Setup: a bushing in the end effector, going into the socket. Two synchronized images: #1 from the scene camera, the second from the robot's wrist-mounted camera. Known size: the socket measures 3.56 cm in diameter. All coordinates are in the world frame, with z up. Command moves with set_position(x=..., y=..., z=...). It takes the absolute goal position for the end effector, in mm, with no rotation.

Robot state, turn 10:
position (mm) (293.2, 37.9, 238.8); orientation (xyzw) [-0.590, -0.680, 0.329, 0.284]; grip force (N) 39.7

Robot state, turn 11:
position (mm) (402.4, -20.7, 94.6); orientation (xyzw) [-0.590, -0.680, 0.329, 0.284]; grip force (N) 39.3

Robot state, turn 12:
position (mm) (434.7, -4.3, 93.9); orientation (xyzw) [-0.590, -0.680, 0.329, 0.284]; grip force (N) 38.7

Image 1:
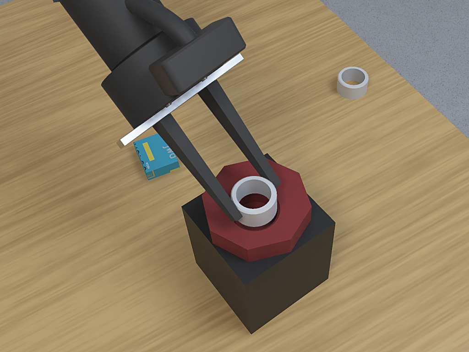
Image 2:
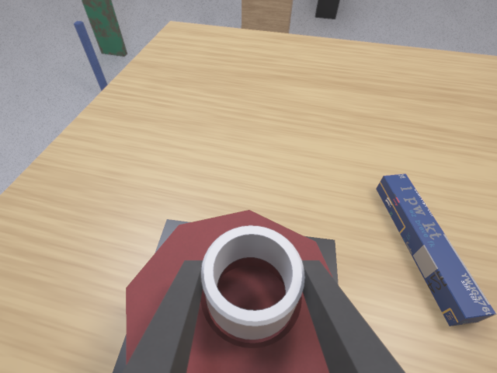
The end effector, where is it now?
(434.7, -4.3, 93.9)
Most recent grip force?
38.7 N
